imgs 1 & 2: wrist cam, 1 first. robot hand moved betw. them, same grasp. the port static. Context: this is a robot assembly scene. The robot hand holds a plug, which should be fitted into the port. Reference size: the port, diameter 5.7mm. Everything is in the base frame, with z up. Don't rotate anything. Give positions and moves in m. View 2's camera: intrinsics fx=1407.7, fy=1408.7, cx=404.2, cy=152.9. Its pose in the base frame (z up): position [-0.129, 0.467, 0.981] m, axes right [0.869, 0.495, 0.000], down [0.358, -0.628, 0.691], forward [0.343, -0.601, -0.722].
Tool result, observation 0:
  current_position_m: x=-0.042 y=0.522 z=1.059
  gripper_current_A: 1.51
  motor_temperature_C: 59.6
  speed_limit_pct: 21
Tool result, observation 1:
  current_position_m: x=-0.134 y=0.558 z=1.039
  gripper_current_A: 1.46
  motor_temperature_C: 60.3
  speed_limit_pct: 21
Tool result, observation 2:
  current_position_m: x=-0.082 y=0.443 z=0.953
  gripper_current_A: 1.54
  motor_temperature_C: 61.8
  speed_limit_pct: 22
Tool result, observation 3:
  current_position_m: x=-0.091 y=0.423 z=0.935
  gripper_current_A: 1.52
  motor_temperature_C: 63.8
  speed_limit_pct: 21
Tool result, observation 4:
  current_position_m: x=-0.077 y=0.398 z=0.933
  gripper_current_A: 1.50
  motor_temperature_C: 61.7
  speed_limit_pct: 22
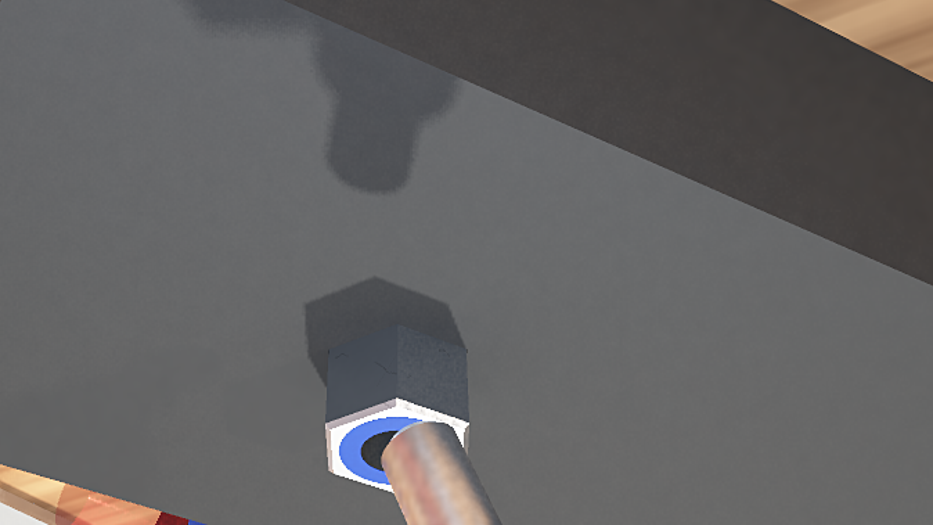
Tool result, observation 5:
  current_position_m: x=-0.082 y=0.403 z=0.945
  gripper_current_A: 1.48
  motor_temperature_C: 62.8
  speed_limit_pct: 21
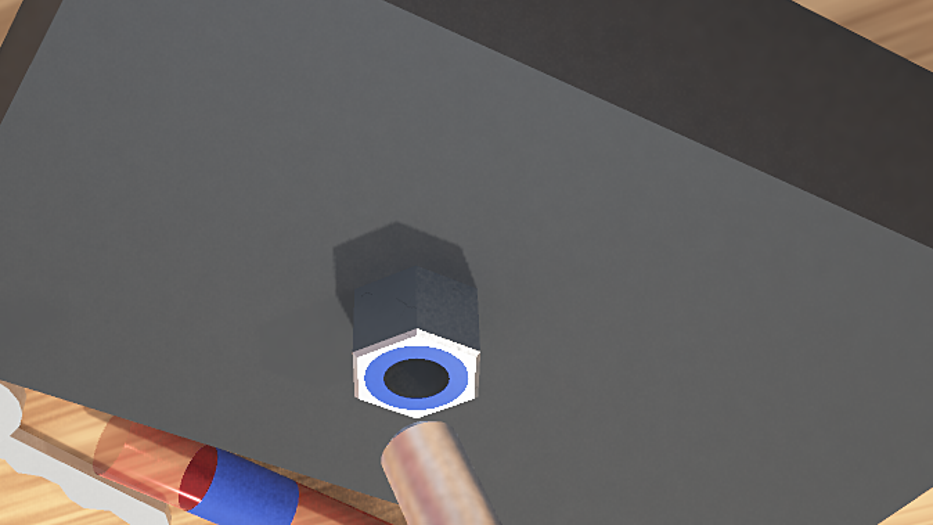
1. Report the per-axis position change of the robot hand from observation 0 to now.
x=-0.040 y=-0.119 z=-0.114
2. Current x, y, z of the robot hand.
x=-0.082 y=0.403 z=0.945
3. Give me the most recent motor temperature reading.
62.8 C
